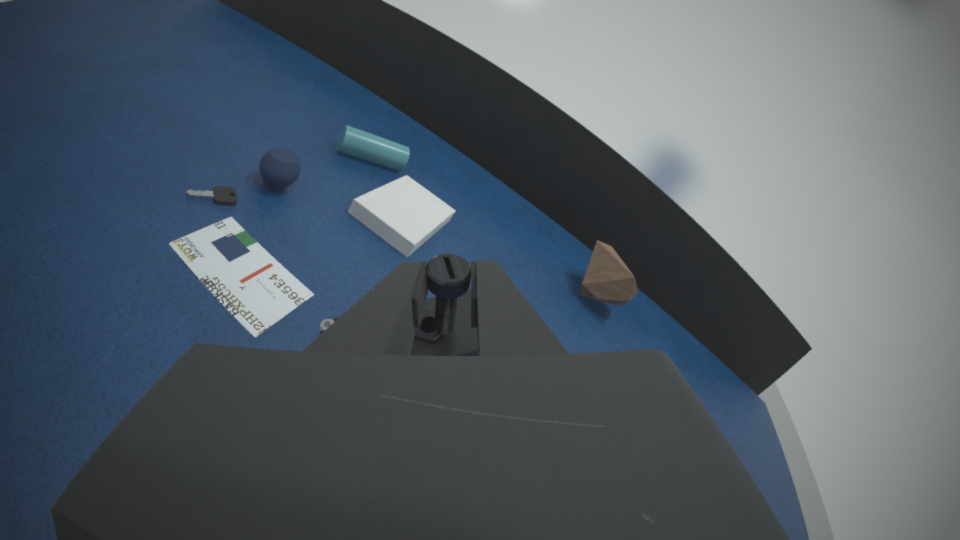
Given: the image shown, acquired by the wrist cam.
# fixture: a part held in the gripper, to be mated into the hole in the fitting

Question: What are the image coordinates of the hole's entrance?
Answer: [429, 324]
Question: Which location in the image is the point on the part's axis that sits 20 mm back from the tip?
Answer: [446, 296]
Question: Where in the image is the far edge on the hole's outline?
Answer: [428, 316]
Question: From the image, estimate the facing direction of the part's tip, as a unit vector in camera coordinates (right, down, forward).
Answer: [-0.12, 0.70, 0.71]
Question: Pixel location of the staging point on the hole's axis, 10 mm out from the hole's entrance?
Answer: [426, 309]
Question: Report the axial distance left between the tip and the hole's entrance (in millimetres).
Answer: 1
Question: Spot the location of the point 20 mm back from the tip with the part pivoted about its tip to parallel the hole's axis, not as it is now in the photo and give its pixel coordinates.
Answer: [440, 296]
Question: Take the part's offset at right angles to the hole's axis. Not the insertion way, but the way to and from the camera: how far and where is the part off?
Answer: 4 mm too close to the camera
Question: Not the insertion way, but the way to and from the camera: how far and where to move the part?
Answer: 4 mm farther from the camera
